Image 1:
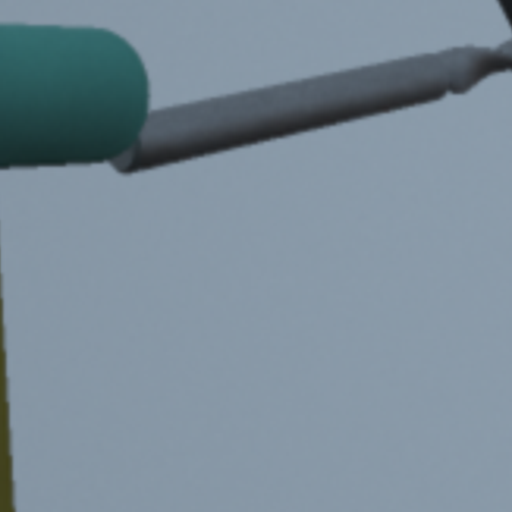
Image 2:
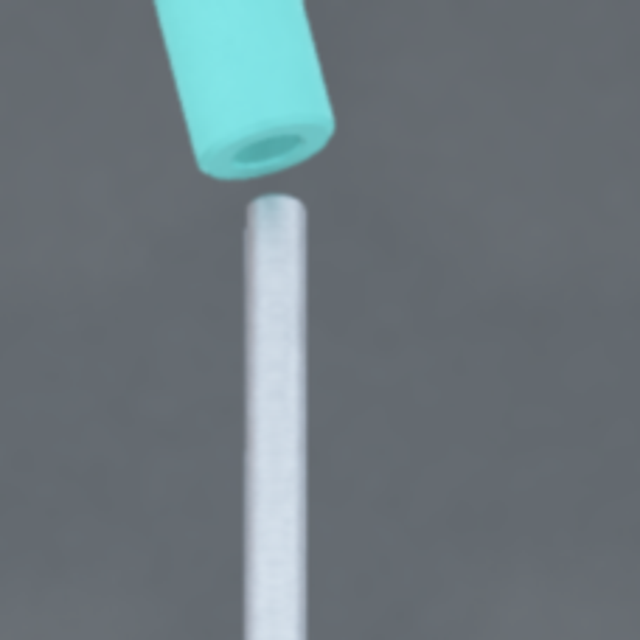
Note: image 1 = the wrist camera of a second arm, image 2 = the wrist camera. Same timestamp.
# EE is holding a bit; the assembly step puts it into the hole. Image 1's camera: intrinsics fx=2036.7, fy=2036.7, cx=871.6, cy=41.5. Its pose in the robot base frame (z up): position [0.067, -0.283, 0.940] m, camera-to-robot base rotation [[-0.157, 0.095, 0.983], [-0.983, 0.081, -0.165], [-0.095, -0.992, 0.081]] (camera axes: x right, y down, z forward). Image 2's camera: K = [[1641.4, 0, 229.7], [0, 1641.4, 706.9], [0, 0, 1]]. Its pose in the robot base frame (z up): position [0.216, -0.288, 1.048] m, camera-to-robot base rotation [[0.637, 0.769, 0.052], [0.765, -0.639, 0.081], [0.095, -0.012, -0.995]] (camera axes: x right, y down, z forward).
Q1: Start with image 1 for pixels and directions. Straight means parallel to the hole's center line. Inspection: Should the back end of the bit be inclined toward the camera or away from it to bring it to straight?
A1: The back end should be inclined 15° away from the camera.
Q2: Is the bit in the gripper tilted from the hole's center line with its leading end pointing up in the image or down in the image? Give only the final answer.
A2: down
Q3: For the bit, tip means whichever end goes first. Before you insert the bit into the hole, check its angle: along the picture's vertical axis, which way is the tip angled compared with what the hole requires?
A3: Down
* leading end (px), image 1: (117, 147)
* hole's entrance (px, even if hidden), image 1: (94, 95)
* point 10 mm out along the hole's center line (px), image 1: (192, 95)
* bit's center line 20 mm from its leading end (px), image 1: (350, 95)
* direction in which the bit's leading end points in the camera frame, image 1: [-0.51, 0.14, -0.85]
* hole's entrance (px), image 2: (267, 152)
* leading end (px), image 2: (275, 204)
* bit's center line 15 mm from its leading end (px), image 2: (275, 439)
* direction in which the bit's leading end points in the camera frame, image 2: [0.01, -0.98, 0.17]
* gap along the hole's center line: 2.2 mm
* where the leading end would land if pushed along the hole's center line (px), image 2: (266, 170)
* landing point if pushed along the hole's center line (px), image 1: (95, 148)
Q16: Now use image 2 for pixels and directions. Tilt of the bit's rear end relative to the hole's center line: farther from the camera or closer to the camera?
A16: closer
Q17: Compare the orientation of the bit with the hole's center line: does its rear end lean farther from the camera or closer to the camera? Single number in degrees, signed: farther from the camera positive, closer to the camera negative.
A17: -11
